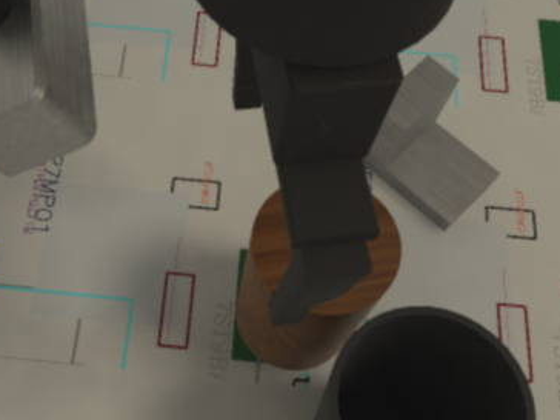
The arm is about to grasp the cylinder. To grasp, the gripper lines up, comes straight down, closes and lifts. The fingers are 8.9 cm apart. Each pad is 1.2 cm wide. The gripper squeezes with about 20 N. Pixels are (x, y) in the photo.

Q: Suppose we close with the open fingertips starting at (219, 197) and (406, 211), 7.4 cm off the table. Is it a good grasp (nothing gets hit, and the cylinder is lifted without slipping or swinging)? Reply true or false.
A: false
